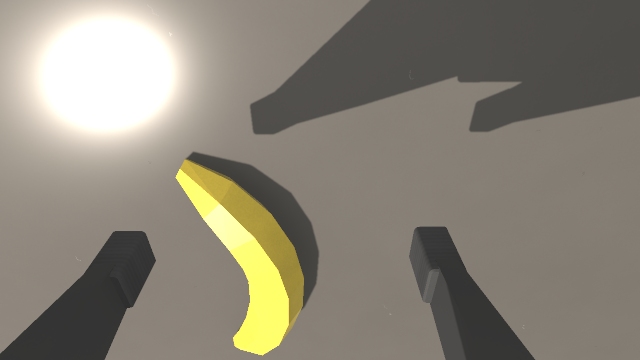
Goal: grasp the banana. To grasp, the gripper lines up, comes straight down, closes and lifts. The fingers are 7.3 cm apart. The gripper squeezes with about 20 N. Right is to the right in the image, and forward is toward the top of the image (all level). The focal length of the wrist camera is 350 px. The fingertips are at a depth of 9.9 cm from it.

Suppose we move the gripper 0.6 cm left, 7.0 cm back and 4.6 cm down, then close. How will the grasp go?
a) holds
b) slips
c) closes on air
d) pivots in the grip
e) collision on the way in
a
